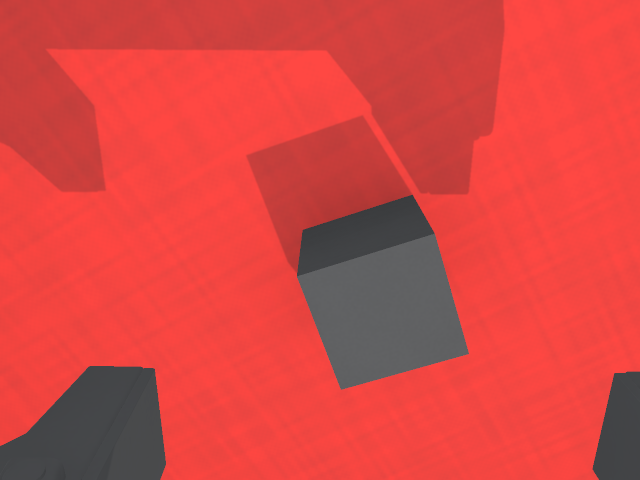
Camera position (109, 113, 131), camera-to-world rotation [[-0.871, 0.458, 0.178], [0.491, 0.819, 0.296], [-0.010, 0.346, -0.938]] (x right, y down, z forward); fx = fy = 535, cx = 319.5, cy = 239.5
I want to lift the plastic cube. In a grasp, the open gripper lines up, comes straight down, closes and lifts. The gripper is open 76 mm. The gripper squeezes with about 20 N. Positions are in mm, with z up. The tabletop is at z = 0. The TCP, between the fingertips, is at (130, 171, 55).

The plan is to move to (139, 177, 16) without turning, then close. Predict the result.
It's held firmly, and lifts cleanly.

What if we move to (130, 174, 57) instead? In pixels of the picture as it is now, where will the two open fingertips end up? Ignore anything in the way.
(169, 441) and (615, 446)

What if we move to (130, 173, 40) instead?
(189, 380) and (571, 384)

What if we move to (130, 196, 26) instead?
(257, 414) and (578, 417)

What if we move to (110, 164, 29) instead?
(257, 274) and (625, 277)

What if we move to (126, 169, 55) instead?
(177, 398) and (624, 403)

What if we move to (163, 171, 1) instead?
(120, 338) and (394, 340)
